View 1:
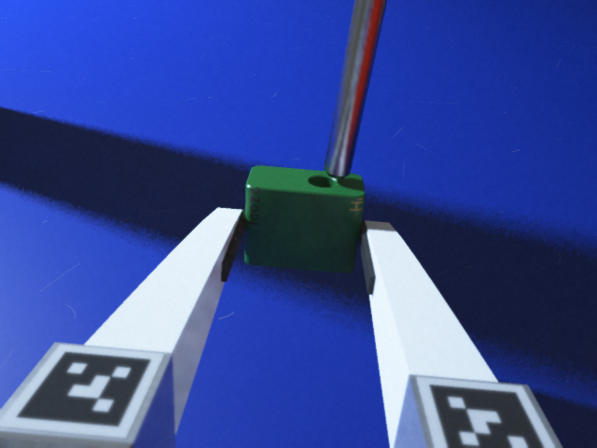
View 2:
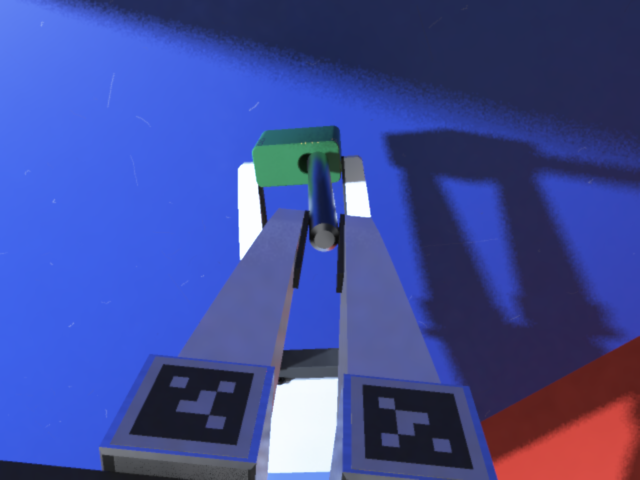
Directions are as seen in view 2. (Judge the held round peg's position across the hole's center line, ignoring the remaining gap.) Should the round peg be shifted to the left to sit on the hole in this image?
Yes

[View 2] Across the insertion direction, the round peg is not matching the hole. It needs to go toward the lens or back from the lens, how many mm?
Back from the lens, 2.4 mm.

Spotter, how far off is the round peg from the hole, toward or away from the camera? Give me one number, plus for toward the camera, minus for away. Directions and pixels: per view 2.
+2.4 mm

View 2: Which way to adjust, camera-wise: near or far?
Far.

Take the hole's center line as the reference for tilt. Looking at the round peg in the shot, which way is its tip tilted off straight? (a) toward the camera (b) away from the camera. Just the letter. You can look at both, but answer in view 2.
b

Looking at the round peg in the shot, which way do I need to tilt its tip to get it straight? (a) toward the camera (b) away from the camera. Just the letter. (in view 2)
a

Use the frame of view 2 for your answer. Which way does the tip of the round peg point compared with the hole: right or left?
Left

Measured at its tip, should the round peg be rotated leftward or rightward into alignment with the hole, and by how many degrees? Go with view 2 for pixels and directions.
Rightward, 4°
